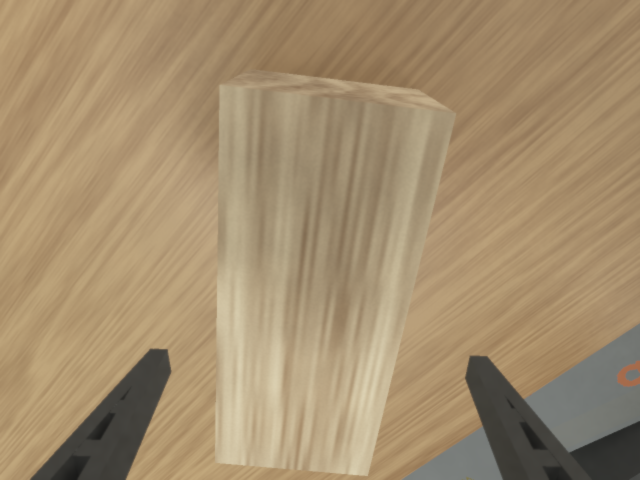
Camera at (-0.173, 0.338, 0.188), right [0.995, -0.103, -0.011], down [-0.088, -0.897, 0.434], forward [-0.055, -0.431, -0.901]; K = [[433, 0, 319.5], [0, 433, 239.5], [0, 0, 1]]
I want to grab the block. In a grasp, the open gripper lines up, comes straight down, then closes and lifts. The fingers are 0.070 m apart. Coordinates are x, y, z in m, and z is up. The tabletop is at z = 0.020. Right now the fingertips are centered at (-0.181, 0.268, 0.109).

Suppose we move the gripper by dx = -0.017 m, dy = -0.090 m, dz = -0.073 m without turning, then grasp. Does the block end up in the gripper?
No
